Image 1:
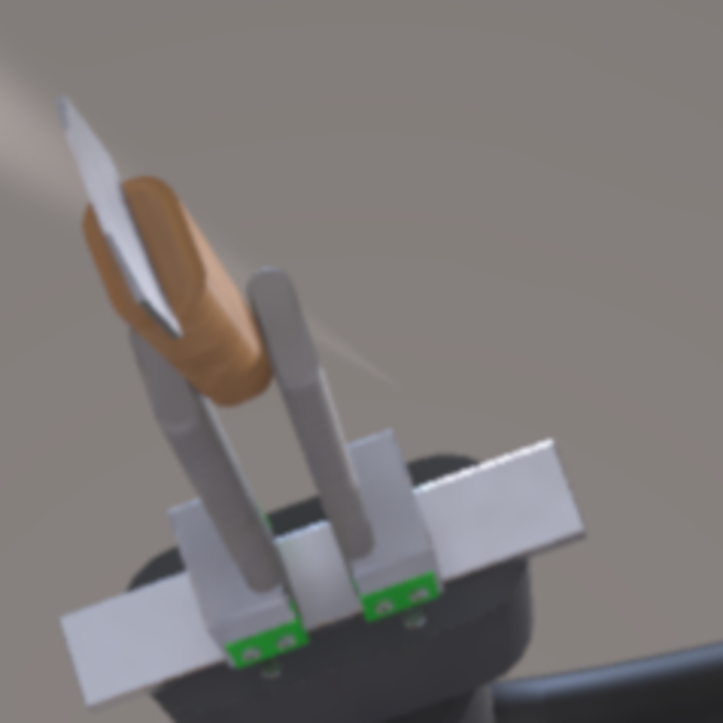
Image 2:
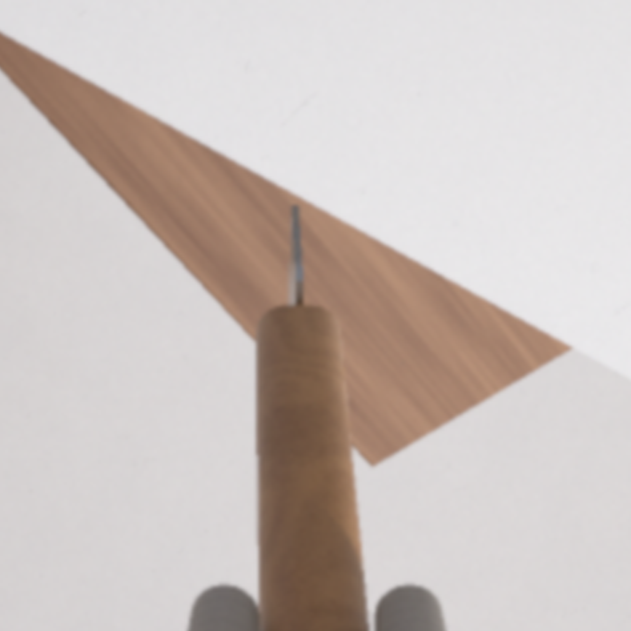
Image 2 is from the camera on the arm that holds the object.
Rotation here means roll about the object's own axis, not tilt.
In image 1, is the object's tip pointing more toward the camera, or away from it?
toward
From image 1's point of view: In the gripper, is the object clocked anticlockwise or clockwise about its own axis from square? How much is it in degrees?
anticlockwise, 2 degrees
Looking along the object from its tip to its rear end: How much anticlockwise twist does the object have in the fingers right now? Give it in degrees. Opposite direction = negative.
2
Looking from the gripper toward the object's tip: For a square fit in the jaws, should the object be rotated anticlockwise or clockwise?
anticlockwise
